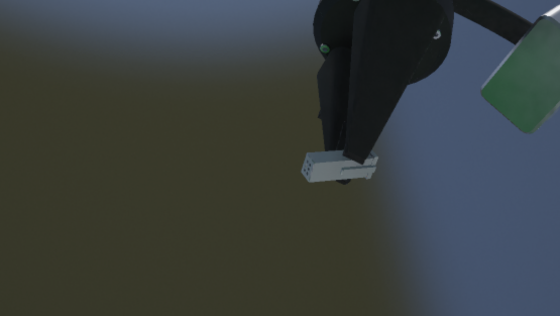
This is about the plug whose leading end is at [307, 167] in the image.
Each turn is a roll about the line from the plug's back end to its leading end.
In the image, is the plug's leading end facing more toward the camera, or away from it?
toward
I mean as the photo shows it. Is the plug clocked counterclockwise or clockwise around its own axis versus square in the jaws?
counterclockwise
